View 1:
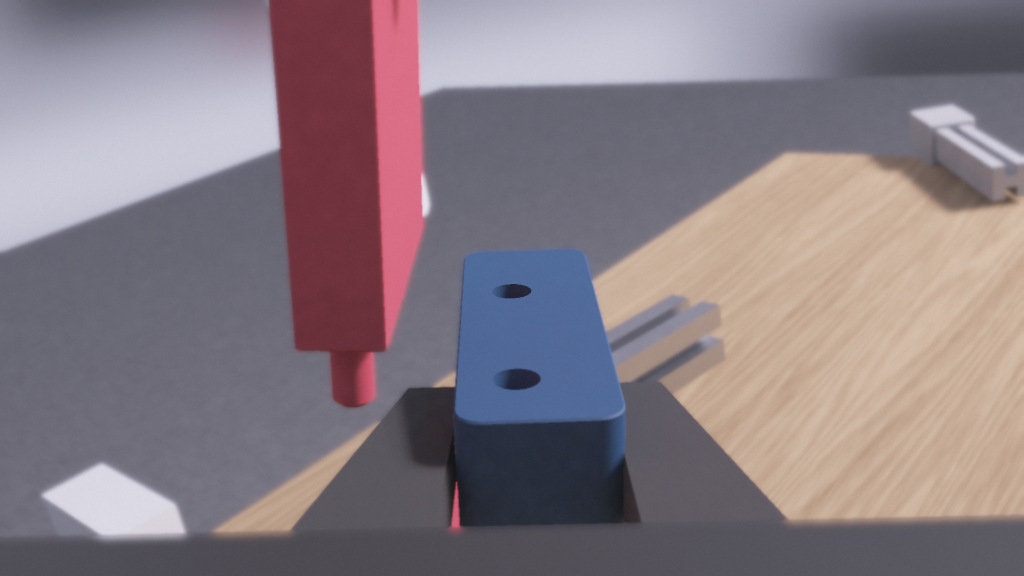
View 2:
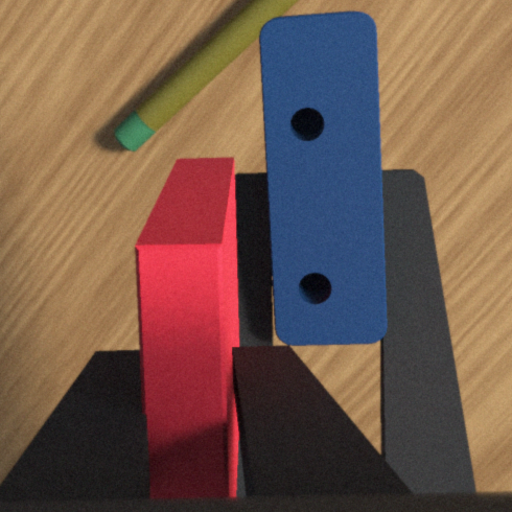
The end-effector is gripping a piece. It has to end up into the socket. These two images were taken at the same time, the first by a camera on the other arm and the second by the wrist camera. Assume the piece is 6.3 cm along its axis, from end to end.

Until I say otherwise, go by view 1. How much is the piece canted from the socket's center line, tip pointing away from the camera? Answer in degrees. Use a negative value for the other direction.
0.8
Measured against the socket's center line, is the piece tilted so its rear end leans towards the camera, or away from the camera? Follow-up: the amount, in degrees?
Towards, 0.8°
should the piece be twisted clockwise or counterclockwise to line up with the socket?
counterclockwise
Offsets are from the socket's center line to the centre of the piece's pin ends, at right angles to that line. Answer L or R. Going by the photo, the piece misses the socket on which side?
L
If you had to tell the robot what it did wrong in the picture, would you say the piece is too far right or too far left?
I'd say it's too far left.
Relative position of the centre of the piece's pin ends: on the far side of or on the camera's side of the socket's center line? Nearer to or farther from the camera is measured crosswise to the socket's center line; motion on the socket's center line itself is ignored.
Camera's side
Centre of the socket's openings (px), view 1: (513, 330)
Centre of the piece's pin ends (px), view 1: (371, 345)
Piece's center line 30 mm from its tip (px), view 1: (358, 62)
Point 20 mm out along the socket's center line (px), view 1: (508, 160)
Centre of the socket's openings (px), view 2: (311, 207)
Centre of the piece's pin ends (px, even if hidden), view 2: (211, 264)
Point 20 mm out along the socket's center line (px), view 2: (312, 235)
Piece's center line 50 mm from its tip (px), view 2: (192, 379)
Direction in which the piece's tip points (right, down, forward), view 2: [0.13, -0.20, 0.97]
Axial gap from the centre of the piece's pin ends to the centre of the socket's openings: 2.2 mm
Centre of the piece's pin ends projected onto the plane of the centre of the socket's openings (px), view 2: (212, 261)
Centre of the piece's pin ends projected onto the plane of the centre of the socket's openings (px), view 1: (373, 364)
